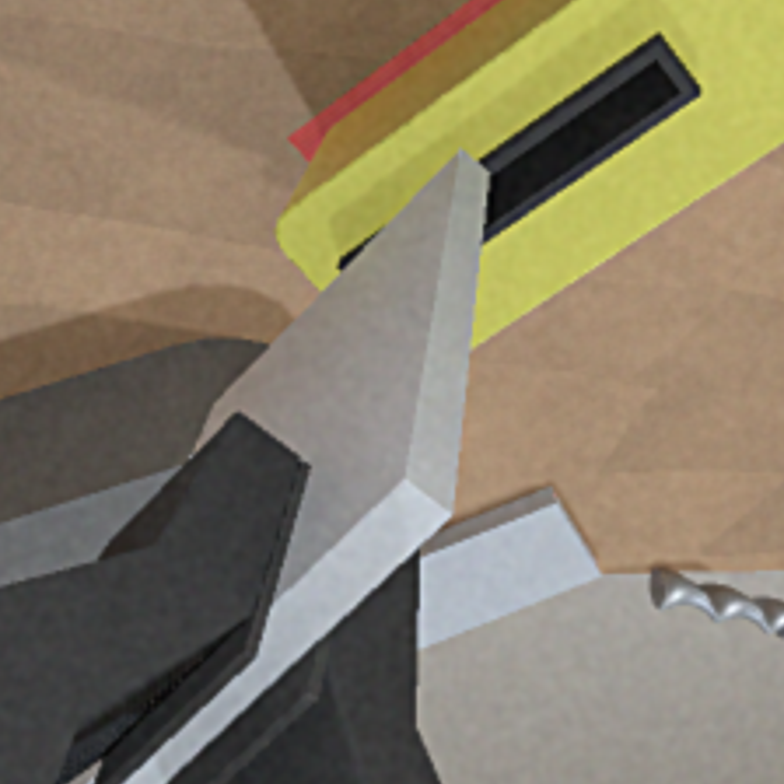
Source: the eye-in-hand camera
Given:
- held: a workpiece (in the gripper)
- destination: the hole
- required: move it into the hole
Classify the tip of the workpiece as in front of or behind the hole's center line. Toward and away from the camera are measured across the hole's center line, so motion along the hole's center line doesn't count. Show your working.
Leading end at (347, 291), hole at (513, 185)
Gap along the axis ≈ 8.2 mm
Pushed straight in, it lands at (358, 263)
Its miss has a component of 119.9 px away from the viewer
Scale that way ≈ 6.89 px/mm
Offset = 119.9 / 6.89 = 17.4 mm
So: Behind
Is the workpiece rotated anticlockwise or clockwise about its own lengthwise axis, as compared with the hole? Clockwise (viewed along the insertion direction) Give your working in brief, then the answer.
Across its leading end, its midline runs from (333, 279) to (361, 302)
Matched to the hole, that would run from (335, 278) to (359, 304)
So it's rolled about 9° anticlockwise
So: Anticlockwise
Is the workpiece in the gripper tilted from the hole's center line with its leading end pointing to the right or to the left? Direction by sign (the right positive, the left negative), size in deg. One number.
-2
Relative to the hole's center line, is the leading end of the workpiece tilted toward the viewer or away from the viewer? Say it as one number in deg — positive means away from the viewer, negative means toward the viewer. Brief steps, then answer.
If it were straight, the workpiece would be seen about 29° from end-on
It's seen about 26° from end-on
Its rear end leans 29 - 26 = 3° toward the viewer, so its leading end points away from the viewer
So: 3
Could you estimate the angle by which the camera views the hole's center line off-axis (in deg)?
23 degrees
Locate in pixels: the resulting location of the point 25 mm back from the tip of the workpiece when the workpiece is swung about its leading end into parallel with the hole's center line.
(306, 393)
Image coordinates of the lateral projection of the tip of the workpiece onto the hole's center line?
(507, 210)
